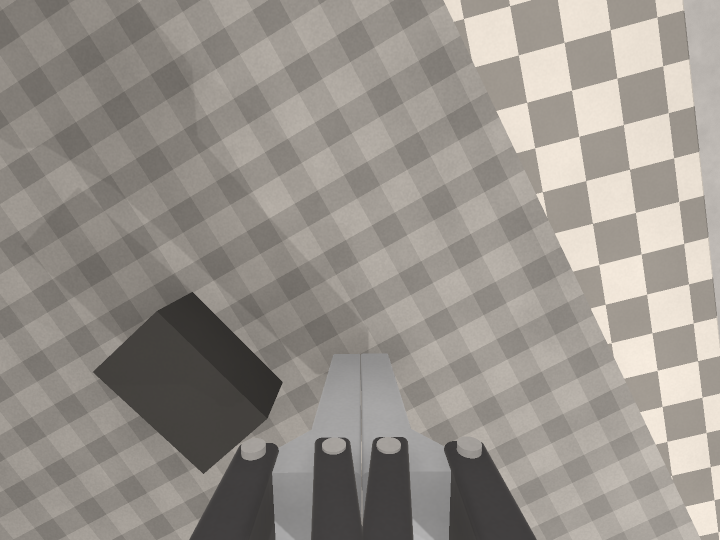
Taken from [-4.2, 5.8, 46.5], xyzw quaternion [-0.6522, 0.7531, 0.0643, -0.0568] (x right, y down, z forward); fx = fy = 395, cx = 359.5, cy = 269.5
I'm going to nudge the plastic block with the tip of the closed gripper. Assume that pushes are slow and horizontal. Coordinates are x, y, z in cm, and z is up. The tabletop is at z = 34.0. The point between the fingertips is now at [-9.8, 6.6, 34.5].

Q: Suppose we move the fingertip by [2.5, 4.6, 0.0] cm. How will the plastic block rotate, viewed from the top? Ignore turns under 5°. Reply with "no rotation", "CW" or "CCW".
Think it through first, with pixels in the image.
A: The push goes from [360, 377] to [206, 324].
In the image, it goes mostly left.
The center of mass is at [197, 377]. Projected to the push's height, it's at [205, 369].
The push's line passes above the center of mass.
Pushing left, above the center of mass, turns it counterclockwise.
Answer: CCW
